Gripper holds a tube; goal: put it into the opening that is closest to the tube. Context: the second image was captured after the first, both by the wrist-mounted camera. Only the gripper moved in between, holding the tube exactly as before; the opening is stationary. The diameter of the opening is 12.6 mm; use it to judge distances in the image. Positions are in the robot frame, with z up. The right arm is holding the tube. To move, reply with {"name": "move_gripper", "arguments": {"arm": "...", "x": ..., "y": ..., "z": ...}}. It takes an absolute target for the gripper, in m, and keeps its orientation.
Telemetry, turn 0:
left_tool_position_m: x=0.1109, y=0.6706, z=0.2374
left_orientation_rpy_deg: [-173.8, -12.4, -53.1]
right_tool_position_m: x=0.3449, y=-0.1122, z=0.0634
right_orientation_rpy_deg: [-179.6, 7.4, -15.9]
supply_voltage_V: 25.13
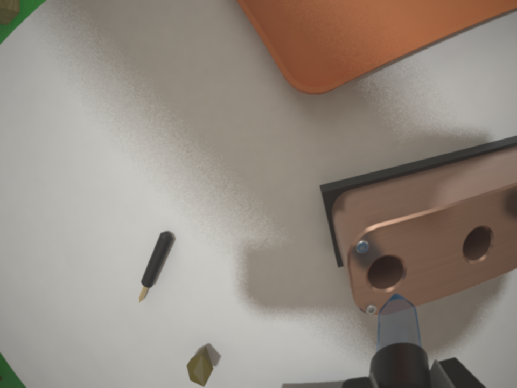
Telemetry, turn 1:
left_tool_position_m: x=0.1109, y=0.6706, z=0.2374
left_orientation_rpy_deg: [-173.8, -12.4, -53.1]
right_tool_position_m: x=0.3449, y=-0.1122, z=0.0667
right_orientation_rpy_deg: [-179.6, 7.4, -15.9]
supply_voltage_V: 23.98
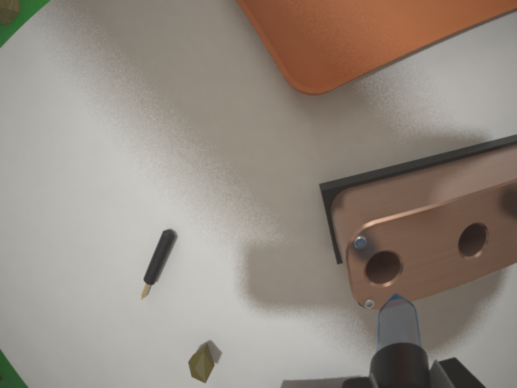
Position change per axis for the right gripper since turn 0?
x=0.0000, y=0.0000, z=0.0033
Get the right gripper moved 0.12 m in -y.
{"name": "move_gripper", "arguments": {"arm": "right", "x": 0.3449, "y": -0.2322, "z": 0.0667}}
